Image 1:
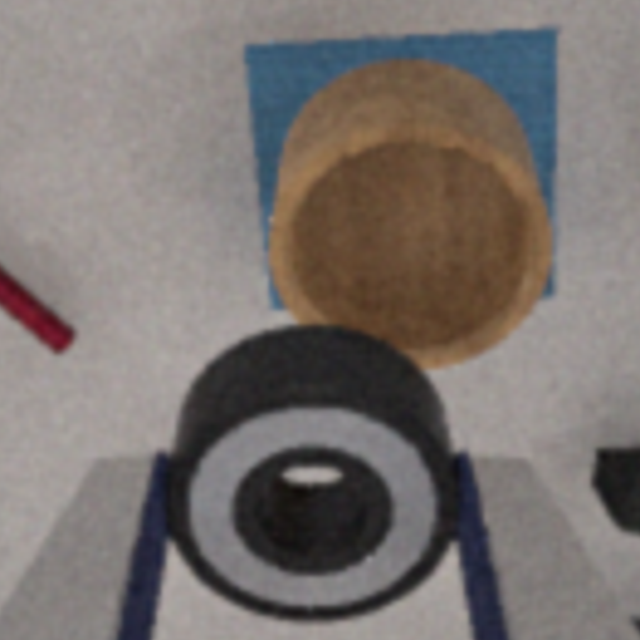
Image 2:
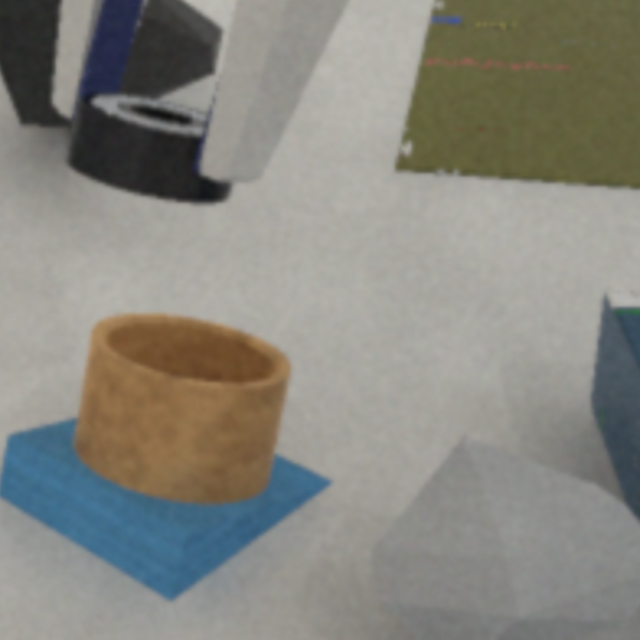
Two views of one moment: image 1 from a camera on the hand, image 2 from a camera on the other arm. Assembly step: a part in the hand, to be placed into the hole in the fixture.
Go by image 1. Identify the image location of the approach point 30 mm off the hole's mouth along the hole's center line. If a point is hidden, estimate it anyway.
[419, 430]

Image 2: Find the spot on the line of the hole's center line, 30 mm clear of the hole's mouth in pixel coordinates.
[224, 159]

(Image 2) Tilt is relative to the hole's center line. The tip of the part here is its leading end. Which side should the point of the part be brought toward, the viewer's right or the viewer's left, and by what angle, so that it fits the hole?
The viewer's right, 3°

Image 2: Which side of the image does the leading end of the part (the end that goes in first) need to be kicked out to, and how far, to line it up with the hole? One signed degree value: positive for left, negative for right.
-3°

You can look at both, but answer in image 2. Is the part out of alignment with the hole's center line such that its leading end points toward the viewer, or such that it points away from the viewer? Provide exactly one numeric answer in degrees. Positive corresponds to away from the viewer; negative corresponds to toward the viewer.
0

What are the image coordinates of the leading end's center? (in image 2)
[147, 176]

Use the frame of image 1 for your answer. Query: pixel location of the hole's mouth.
[409, 254]

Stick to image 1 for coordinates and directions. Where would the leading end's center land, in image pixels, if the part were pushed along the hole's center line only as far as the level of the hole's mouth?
[322, 296]

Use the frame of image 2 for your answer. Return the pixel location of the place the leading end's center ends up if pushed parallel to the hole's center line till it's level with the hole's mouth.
[121, 330]

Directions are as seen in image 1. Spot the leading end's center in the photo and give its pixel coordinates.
[312, 441]

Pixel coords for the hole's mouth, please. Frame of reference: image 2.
[190, 348]

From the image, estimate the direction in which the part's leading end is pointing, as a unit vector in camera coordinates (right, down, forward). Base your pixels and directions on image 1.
[0.00, -0.42, 0.91]

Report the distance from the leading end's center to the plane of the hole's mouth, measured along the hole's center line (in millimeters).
25 mm

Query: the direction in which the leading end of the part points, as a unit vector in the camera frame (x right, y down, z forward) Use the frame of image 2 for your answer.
[-0.19, 0.95, 0.24]

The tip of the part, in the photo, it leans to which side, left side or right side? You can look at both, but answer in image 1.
left

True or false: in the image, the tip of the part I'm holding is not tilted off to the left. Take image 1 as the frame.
False
